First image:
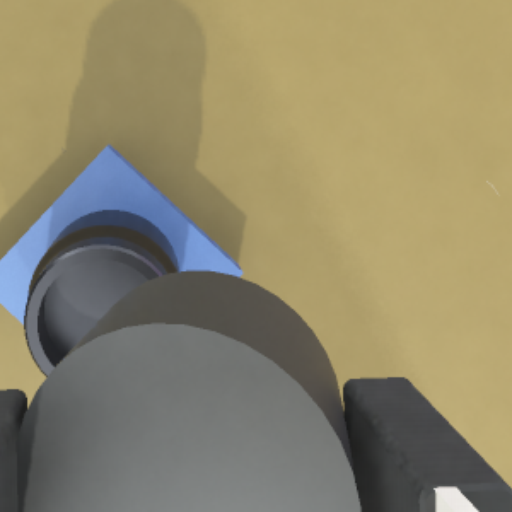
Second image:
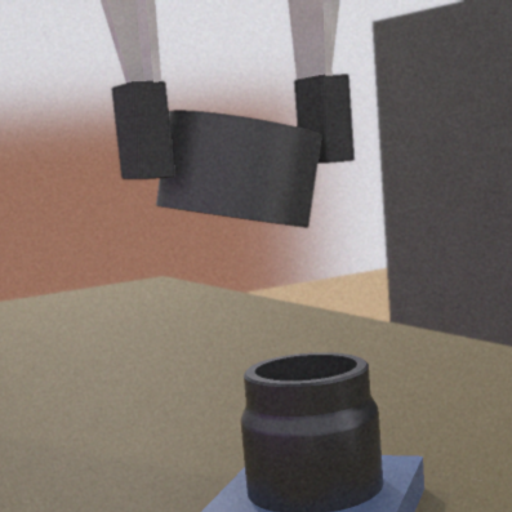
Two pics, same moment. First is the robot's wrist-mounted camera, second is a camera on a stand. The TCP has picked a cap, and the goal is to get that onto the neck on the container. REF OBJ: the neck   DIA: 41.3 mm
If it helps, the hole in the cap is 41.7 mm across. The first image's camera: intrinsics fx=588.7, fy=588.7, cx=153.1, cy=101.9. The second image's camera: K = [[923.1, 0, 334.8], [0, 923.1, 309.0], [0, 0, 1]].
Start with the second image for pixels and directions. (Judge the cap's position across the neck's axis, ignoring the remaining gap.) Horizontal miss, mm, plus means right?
-18.9 mm
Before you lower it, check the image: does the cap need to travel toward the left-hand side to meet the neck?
No
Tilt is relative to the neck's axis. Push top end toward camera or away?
toward
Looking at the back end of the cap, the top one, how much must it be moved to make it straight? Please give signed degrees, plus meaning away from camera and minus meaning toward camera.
-5°
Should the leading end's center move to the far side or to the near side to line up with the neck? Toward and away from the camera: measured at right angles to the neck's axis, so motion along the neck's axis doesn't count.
Far side
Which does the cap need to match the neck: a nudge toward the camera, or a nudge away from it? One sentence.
It needs a nudge away from the camera.
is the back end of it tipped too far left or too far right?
right
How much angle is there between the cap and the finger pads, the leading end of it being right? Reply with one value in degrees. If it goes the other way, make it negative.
-13
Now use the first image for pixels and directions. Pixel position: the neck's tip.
[101, 323]
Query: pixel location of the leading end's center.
[205, 401]
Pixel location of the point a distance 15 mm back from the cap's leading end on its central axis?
[191, 448]
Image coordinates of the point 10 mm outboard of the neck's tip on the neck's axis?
[97, 338]
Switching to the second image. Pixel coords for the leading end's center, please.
[233, 217]
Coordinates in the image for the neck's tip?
[306, 367]
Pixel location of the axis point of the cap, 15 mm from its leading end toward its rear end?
[239, 167]
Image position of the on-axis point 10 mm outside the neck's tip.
[303, 337]
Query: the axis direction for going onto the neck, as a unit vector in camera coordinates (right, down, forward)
[0.07, 0.98, 0.19]
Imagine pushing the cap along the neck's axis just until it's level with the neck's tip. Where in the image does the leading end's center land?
[248, 382]
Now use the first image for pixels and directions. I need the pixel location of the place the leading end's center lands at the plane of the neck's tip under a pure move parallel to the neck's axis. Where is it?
[187, 304]
